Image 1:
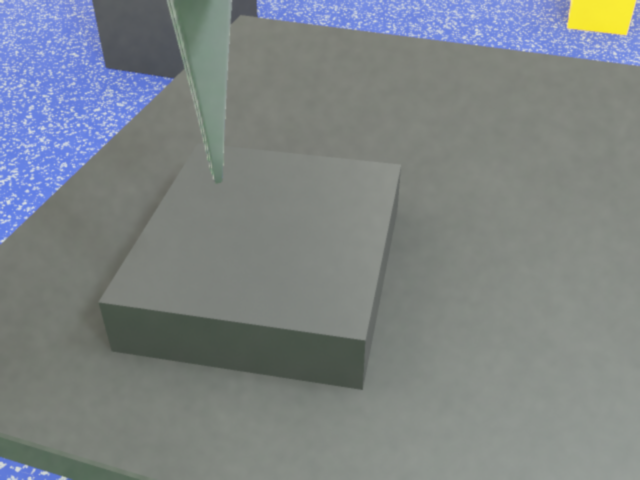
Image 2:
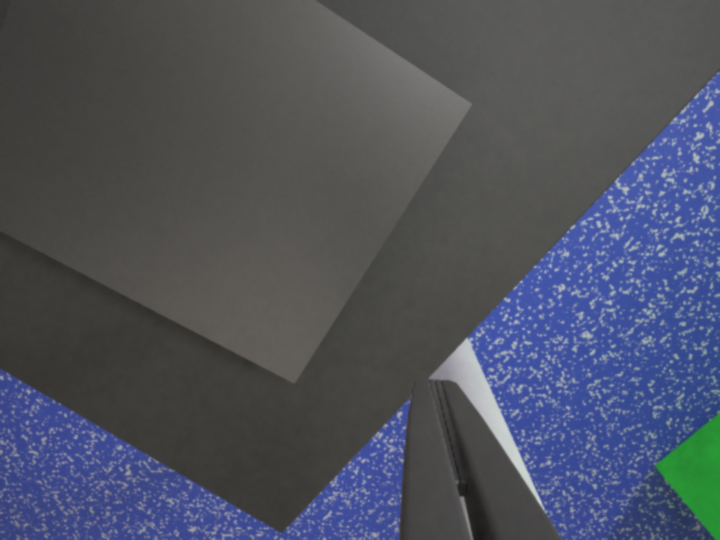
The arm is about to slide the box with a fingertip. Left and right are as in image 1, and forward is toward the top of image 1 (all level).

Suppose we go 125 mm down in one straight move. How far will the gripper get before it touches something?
All the way
